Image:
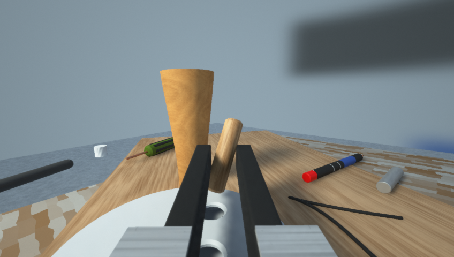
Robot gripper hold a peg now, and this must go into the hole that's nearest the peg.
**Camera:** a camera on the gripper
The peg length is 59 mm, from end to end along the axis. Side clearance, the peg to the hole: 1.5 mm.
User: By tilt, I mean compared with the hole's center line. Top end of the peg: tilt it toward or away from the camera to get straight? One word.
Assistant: toward
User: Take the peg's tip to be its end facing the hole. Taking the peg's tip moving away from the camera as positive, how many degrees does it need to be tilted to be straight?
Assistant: 19°
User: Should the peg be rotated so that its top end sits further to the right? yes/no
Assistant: no
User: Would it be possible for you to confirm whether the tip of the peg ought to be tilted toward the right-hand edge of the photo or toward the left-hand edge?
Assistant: It ought to be tilted toward the right-hand edge.
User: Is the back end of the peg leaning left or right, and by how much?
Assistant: Right, 19°
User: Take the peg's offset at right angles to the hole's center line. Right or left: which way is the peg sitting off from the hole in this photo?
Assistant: right
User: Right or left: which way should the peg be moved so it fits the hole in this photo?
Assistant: left
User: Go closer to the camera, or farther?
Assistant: Closer.
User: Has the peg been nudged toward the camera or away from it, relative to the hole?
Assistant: Away from it
